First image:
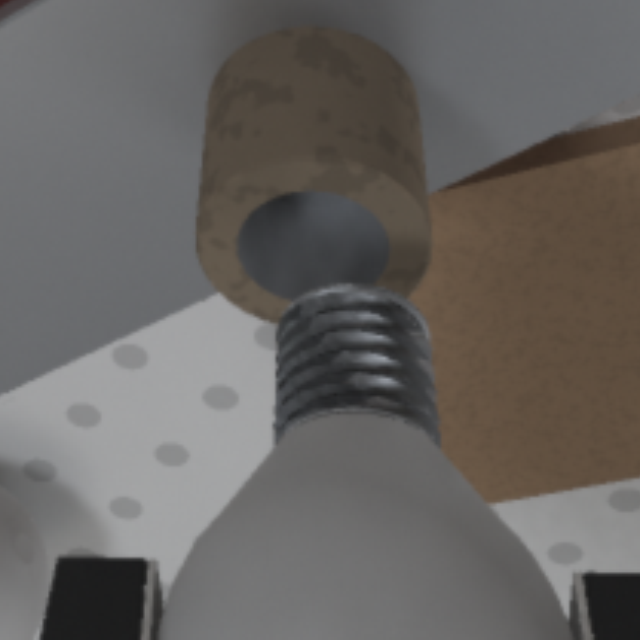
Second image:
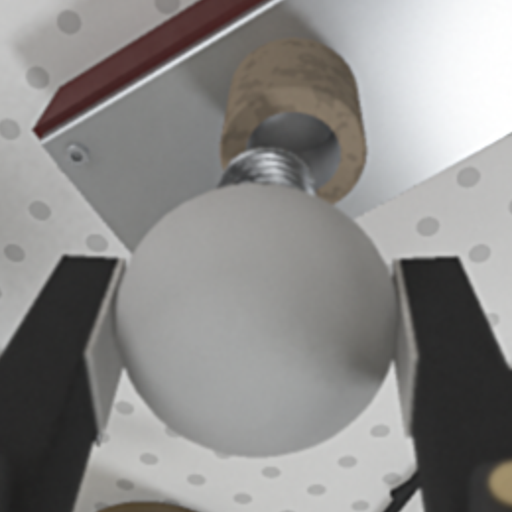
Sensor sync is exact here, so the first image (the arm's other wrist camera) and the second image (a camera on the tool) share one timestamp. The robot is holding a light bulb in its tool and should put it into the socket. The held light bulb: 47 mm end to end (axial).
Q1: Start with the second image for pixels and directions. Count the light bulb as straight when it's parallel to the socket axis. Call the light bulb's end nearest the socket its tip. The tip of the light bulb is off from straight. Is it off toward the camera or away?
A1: away
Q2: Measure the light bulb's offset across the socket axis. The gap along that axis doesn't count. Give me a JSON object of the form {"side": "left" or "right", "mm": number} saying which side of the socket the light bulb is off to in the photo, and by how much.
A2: {"side": "left", "mm": 3.5}
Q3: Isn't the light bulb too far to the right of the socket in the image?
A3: No
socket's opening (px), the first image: (312, 248)
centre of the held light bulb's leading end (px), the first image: (352, 331)
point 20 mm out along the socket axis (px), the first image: (313, 416)
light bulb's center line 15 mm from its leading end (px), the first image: (357, 478)
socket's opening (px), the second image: (293, 154)
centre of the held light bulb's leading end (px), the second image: (267, 189)
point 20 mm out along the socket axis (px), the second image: (292, 226)
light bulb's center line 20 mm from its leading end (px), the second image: (261, 264)
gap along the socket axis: 10.4 mm
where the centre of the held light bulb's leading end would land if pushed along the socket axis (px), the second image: (269, 154)
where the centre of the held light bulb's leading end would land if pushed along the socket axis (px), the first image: (350, 249)
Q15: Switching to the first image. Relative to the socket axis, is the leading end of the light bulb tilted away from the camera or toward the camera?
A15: toward
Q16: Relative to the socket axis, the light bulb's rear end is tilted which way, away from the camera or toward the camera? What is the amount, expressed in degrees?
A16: 3.5° away
